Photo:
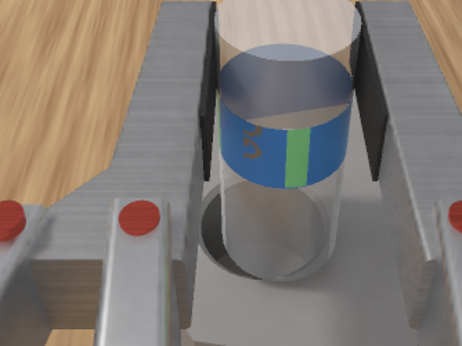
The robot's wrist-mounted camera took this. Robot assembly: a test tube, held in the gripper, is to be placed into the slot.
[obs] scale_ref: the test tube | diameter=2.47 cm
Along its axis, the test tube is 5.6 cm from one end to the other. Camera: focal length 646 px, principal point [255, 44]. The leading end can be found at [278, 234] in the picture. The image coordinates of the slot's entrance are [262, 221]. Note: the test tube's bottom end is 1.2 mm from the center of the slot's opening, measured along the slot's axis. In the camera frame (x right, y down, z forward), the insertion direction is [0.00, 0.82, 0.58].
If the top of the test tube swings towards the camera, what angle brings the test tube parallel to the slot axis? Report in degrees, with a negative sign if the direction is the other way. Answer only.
0
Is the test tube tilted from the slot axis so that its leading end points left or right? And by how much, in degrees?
0 degrees
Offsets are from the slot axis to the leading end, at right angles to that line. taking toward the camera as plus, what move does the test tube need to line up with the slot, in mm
-4.6 mm
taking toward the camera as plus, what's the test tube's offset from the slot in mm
+4.6 mm
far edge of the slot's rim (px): [264, 175]
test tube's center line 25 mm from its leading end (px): [282, 152]
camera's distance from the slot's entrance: 15.1 cm
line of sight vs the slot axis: 40 degrees
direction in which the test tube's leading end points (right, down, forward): [-0.01, 0.82, 0.58]
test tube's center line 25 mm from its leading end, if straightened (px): [281, 152]
